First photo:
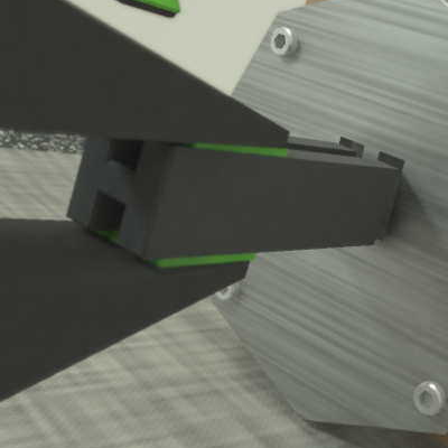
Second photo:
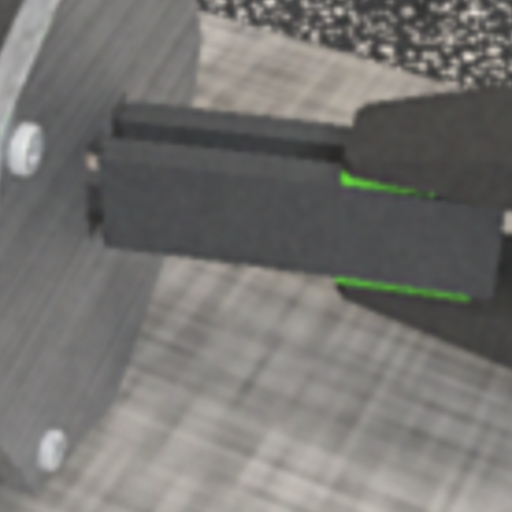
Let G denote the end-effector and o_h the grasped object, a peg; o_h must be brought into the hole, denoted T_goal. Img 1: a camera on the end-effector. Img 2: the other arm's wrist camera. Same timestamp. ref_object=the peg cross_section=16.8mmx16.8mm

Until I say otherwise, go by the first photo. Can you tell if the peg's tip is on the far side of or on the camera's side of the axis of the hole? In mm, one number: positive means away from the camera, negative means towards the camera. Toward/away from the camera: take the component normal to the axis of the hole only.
+0.6
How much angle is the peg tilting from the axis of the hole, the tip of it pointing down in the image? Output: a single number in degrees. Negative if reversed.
+1
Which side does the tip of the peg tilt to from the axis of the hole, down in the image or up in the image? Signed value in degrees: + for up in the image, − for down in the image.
-1
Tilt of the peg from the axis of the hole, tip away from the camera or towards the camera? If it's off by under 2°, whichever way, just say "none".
Away
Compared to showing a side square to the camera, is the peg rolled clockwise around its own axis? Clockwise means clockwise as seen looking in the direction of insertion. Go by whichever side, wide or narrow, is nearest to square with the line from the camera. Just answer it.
Yes
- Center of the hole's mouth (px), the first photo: (361, 188)
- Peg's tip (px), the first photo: (355, 193)
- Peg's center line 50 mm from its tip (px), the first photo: (173, 185)
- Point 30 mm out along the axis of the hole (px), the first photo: (256, 186)
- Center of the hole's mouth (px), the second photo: (107, 164)
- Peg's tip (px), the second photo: (114, 173)
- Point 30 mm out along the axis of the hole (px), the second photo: (293, 204)
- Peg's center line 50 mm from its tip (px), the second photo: (433, 213)
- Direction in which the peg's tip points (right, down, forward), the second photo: [-0.97, -0.14, 0.17]
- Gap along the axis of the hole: 1.2 mm
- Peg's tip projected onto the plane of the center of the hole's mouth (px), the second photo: (107, 171)
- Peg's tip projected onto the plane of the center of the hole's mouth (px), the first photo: (359, 193)
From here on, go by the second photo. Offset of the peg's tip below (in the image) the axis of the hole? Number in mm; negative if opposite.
+1.1
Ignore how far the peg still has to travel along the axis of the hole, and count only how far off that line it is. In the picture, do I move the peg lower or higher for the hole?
Move it higher in the picture.
